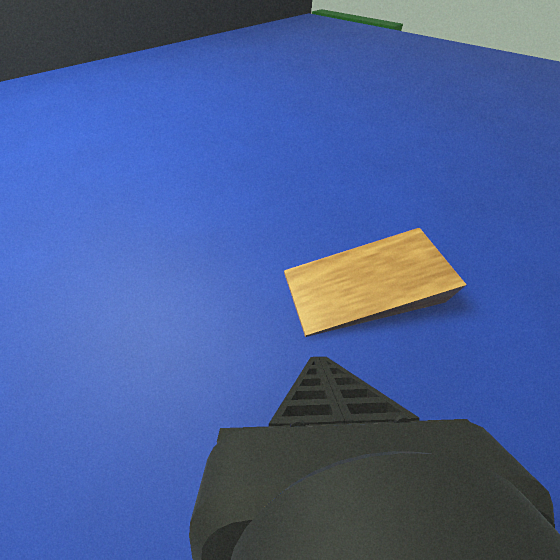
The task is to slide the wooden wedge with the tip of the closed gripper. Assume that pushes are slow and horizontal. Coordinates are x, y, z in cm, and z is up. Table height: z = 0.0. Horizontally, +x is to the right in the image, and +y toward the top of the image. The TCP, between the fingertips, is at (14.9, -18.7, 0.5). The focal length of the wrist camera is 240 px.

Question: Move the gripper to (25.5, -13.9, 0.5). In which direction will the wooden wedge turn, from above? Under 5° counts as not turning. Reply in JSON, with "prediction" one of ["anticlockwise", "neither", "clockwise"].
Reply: {"prediction": "neither"}
